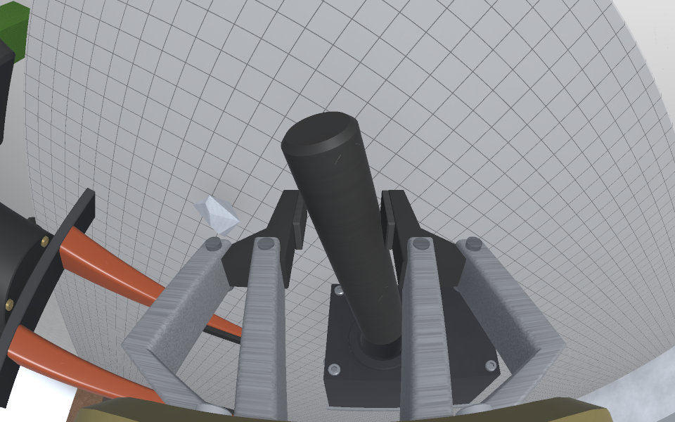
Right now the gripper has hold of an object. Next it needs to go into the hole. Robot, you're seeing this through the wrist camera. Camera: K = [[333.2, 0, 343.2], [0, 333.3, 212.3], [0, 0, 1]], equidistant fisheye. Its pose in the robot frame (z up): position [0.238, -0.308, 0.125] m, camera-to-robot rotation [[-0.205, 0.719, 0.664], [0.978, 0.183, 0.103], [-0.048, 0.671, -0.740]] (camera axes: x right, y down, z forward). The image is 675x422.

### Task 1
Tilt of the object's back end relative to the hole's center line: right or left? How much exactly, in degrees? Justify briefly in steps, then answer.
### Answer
Tip at [383, 326]
50 mm back along its center line: [364, 270]
If it were straight, that would be at [392, 269]
The difference has a component of 27.5 px left
At about 2.4 px/mm, that's 27.5 / 2.4 = 11.5 mm
Its back end leans asin(11.5 / 50) = 13° that way, so its tip points right
=> Left, 13°

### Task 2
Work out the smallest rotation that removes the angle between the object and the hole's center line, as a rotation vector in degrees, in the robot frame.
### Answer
[0, 0, -13]

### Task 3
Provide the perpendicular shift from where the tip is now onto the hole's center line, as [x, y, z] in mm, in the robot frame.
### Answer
[-0.1, 0.4, 1.4]

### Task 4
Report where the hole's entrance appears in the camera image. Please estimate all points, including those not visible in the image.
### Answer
[382, 337]

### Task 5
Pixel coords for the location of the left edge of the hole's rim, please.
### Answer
[360, 334]

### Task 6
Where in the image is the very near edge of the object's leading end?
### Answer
[380, 342]

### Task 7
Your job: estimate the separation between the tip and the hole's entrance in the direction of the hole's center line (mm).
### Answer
11.0 mm

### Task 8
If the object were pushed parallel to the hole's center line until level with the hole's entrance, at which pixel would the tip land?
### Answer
[381, 335]
